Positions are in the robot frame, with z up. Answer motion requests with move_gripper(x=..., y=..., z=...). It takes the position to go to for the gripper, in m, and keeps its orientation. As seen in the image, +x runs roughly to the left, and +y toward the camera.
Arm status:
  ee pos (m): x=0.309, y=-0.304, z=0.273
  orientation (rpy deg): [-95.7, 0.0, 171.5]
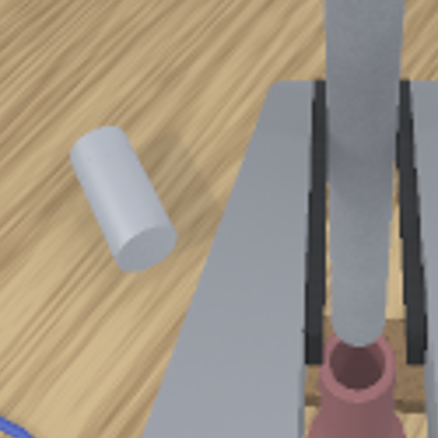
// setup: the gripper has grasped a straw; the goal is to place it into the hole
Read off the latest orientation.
[-95.7, 0.0, 171.5]

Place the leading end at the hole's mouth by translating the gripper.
move_gripper(x=0.309, y=-0.302, z=0.260)
